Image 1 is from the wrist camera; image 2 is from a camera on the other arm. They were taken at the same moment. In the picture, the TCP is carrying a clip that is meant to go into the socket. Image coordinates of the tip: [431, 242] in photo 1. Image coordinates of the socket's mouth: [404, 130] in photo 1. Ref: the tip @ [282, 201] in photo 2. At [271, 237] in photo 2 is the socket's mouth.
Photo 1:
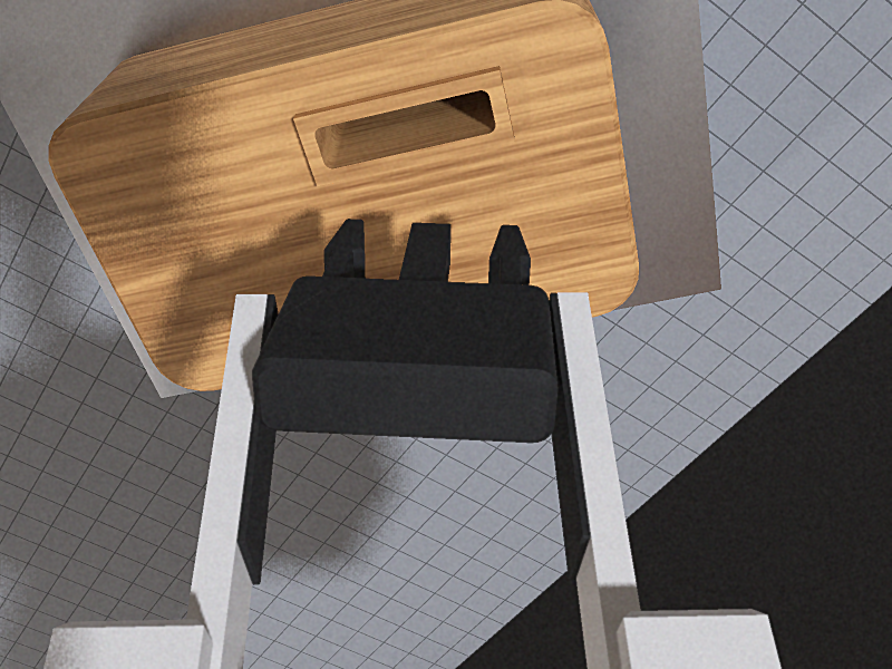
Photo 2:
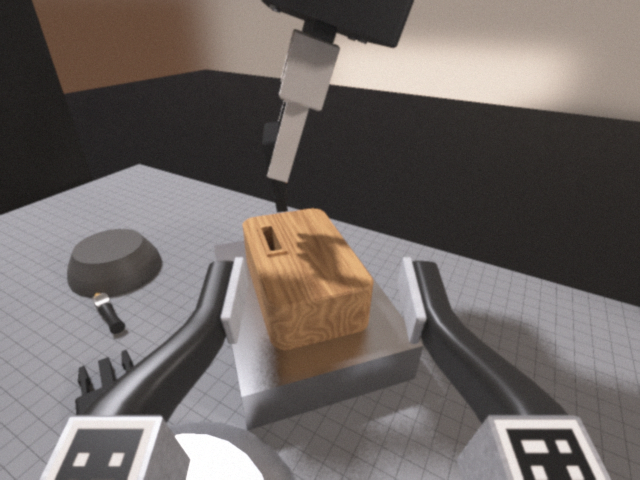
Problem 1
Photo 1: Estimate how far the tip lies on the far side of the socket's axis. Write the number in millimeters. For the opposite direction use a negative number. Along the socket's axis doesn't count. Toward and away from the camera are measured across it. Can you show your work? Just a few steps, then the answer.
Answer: Photo 1: tip at [431, 242], socket at [404, 130]
Photo 2: tip at [282, 201], socket at [271, 237]
Let g be the gap along the axis, d the offset away from photo 1's camera, and s the offset to the right in photo 1
s ≈ 5.9 mm
In photo 1 it looks 16.8 mm out along the axis: 0.37 g + 0.93 d - 0.04 s = 16.8
In photo 2 it looks 23.8 mm out along the axis: 0.85 g - 0.07 d + 0.53 s = 23.8
Solving: g = 25.0 mm, d = 8.4 mm
Answer: +8.4
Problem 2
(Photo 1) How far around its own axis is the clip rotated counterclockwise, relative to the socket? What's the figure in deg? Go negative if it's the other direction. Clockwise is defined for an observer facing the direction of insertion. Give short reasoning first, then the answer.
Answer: Across its tip, its midline runs from [345, 239] to [518, 246]
Matched to the socket, that would run from [348, 259] to [516, 225]
So it's rolled about 15° clockwise
Answer: -15
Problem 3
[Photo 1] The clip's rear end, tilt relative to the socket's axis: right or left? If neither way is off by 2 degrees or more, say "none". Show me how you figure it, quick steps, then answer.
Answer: Tip at [431, 242]
30 mm back along its center line: [415, 332]
If it were straight, that would be at [427, 352]
The difference has a component of 12.8 px left
At about 7.58 px/mm, that's 12.8 / 7.58 = 1.7 mm
Its rear end leans asin(1.7 / 30) = 3° that way, so its tip points right
Answer: Left
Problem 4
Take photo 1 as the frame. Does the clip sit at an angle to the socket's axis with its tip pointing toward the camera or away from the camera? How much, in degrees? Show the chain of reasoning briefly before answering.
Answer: If it were straight, the clip would be seen about 29° from end-on
It's seen about 23° from end-on
Its rear end leans 29 - 23 = 6° toward the camera, so its tip points away from the camera
Answer: Away, 6 degrees
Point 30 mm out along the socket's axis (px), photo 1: [395, 206]
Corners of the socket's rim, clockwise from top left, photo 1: [312, 129], [487, 88], [497, 131], [326, 170]
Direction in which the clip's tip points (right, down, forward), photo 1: [0.05, -0.48, 0.87]
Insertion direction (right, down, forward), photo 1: [0.01, -0.57, 0.82]
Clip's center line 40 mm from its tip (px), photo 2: [273, 143]
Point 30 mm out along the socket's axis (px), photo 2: [268, 198]
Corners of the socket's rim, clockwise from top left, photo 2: [260, 227], [271, 225], [282, 249], [270, 251]
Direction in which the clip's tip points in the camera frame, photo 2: [0.08, 0.81, 0.59]
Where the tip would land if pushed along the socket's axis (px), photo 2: [283, 233]
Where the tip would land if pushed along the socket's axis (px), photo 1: [434, 176]
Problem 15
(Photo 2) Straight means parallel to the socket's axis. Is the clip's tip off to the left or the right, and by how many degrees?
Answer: The right, 6°
